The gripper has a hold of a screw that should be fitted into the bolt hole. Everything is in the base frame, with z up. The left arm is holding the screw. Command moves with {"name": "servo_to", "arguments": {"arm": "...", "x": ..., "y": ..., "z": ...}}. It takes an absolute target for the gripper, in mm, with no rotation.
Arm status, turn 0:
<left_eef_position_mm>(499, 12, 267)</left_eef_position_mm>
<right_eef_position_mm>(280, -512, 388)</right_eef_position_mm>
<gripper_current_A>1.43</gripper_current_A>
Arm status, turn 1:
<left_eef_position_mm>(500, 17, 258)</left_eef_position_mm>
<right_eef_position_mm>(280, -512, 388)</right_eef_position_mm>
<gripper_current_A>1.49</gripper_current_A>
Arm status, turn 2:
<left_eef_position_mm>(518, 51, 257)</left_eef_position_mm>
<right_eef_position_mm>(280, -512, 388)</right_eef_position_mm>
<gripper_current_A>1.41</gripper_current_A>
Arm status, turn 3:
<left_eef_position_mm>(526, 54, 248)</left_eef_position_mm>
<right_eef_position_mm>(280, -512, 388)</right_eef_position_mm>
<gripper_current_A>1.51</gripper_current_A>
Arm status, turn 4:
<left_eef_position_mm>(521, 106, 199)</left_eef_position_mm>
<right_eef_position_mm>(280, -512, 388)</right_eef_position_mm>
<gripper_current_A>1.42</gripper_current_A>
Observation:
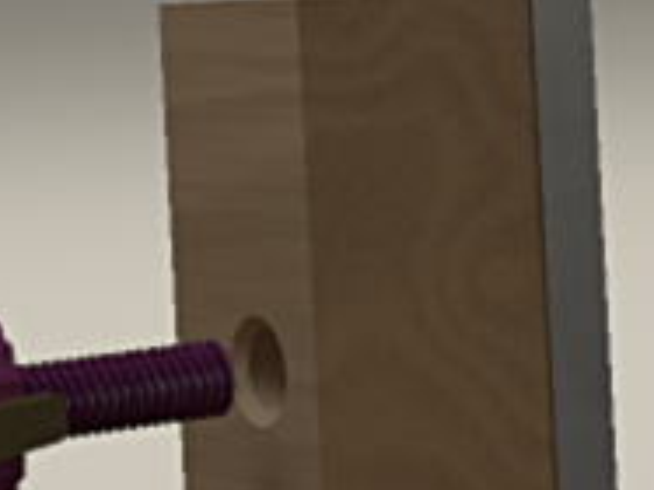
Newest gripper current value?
1.42 A
